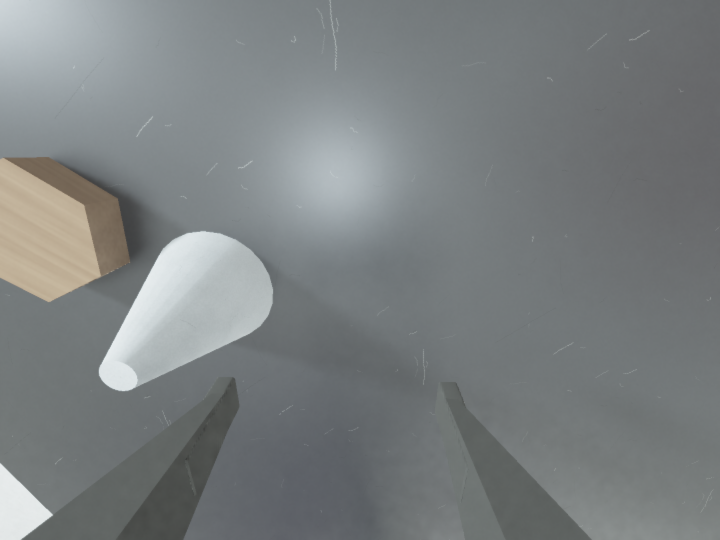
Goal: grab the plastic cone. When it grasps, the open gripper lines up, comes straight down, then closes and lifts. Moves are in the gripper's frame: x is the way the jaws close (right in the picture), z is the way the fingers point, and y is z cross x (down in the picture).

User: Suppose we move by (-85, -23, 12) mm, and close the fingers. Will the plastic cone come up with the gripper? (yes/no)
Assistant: yes

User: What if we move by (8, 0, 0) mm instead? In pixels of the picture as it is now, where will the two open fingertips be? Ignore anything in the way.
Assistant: (256, 392) and (455, 397)

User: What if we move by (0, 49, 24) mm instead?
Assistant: (265, 428) and (417, 432)
